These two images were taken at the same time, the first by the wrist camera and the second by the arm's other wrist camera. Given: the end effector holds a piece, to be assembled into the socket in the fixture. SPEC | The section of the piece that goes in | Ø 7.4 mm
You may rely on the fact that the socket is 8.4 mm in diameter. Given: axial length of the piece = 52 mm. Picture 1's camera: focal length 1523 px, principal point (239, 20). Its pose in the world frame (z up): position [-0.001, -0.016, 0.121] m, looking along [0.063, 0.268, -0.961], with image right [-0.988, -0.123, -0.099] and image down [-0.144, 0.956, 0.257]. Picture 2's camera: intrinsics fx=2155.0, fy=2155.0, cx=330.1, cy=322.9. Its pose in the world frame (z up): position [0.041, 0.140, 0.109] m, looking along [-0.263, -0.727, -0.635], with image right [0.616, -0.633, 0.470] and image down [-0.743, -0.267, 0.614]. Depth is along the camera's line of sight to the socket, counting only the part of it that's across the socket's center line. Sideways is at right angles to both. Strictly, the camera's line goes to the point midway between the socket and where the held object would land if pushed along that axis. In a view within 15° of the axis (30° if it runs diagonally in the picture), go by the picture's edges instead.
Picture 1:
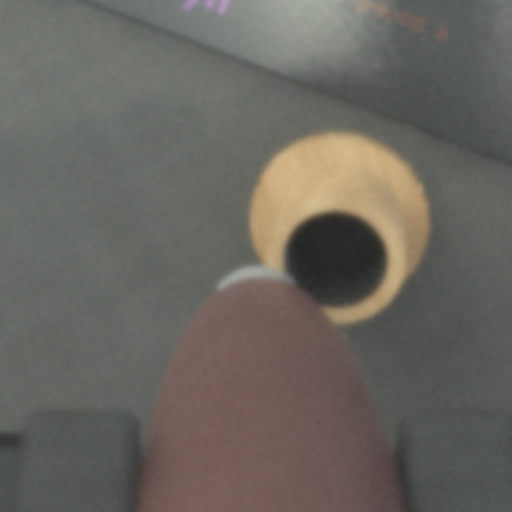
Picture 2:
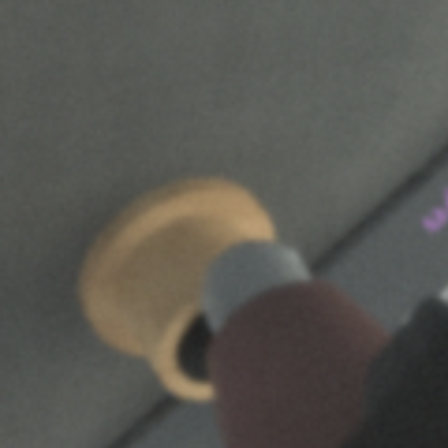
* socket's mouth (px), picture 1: (335, 259)
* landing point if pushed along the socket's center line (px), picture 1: (258, 296)
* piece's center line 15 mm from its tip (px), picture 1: (263, 396)
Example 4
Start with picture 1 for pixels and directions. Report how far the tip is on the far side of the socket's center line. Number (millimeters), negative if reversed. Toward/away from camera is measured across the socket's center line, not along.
4.1
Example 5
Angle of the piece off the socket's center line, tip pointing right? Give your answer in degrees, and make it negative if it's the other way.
-6
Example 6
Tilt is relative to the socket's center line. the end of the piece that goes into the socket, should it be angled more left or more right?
right
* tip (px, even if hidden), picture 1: (257, 301)
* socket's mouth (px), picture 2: (228, 338)
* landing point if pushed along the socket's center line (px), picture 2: (237, 262)
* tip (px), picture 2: (243, 270)
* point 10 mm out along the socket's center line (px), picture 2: (293, 430)
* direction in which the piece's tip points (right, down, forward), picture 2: [-0.40, -0.69, 0.60]
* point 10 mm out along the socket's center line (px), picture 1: (330, 315)
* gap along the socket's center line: 0.9 mm
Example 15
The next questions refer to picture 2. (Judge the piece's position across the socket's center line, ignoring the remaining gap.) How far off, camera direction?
6.0 mm too close to the camera.
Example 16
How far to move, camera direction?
6.0 mm away from the camera.
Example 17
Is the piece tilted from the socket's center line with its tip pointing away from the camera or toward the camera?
toward
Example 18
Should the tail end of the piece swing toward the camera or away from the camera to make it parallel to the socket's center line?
toward
